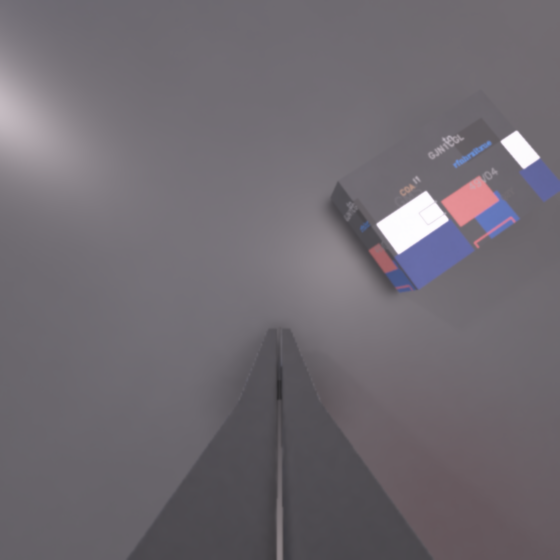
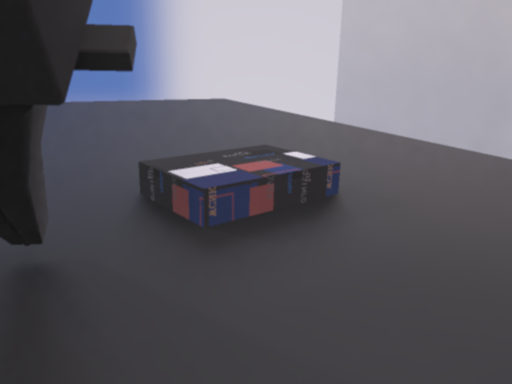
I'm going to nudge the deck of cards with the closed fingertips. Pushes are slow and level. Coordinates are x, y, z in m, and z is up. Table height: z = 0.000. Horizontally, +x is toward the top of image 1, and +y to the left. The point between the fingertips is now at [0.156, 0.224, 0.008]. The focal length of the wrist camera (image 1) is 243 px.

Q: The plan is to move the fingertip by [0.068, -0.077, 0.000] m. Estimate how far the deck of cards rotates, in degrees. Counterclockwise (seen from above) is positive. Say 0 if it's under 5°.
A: 0

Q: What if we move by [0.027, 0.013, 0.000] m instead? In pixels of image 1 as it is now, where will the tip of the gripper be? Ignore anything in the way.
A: [252, 280]
